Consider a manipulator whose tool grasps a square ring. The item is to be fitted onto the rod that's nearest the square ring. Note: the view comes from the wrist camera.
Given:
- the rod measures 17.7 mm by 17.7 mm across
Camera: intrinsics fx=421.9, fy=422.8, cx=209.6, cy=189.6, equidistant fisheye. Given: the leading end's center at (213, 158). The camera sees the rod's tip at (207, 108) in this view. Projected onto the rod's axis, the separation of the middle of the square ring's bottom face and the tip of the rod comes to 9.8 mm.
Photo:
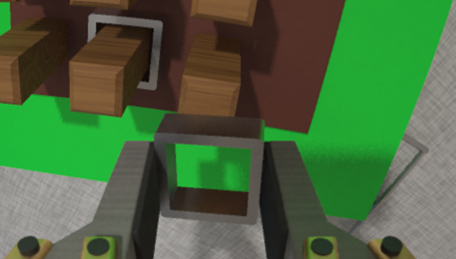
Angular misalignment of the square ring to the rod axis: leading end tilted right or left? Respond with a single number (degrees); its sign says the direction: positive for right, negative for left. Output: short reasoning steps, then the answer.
Leading end at (213, 158)
10 mm back along its center line: (208, 177)
If it were straight, that would be at (211, 177)
The difference has a component of 2.6 px left
At about 3.54 px/mm, that's 2.6 / 3.54 = 0.7 mm
Its back end leans asin(0.7 / 10) = 4° that way, so its leading end points right
So: 4

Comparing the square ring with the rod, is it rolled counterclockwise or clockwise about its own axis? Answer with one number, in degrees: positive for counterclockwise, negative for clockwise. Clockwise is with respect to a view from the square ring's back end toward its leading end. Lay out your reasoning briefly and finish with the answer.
Across its leading end, its midline runs from (166, 155) to (261, 162)
Matched to the rod, that would run from (166, 149) to (260, 167)
So it's rolled about 8° counterclockwise
So: 8

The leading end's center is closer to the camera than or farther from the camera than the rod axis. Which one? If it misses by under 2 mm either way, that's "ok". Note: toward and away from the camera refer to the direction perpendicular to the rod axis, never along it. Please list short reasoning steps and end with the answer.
Leading end at (213, 158), rod at (207, 108)
Gap along the axis ≈ 9.8 mm
Pushed straight on, it lands at (214, 141)
Its miss has a component of 32.7 px farther from the camera
Scale that way ≈ 2.79 px/mm
Offset = 32.7 / 2.79 = 11.7 mm
So: farther

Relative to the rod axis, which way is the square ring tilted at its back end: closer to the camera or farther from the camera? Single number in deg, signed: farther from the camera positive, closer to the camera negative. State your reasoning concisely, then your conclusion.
If it were straight, the square ring would be seen about 33° from end-on
It's seen about 33° from end-on
Its back end leans 33 - 33 = 0°
So: 0
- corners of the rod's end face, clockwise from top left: (187, 84), (233, 91), (225, 130), (182, 124)
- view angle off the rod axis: 26°
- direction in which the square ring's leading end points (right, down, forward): [0.13, -0.59, 0.79]
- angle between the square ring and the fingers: 8°
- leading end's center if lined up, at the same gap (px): (205, 122)
